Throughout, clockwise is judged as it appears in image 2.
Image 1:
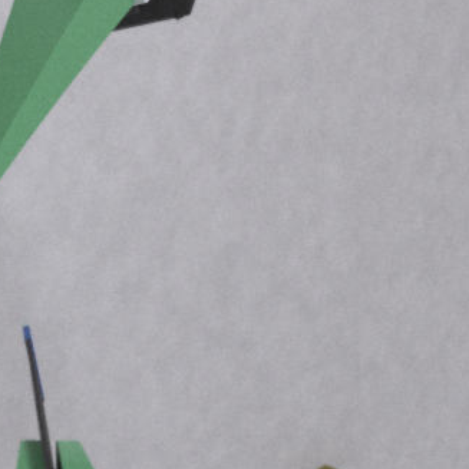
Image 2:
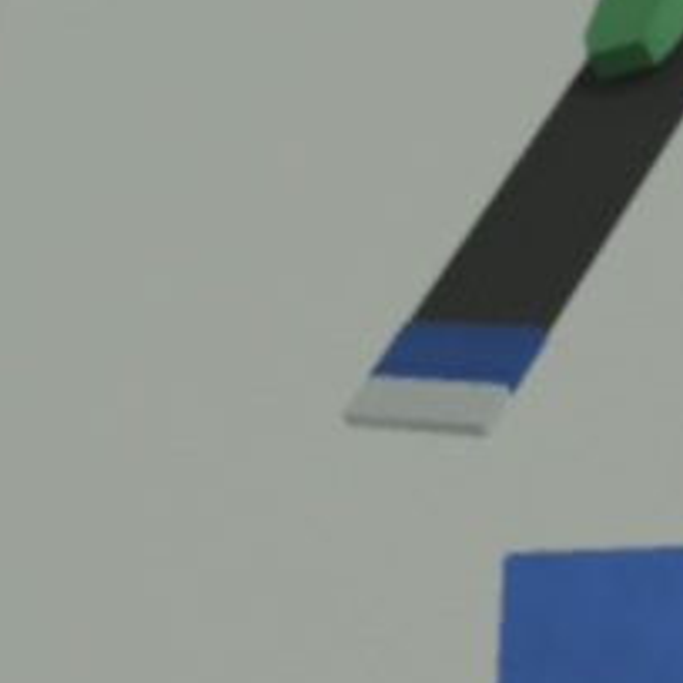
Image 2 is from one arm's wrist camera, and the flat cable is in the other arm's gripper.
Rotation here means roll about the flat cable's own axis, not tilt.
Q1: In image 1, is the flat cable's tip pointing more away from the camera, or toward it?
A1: Away

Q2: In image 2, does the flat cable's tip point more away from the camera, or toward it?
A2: Toward

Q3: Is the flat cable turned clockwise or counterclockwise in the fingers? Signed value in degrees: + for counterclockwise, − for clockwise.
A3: -12
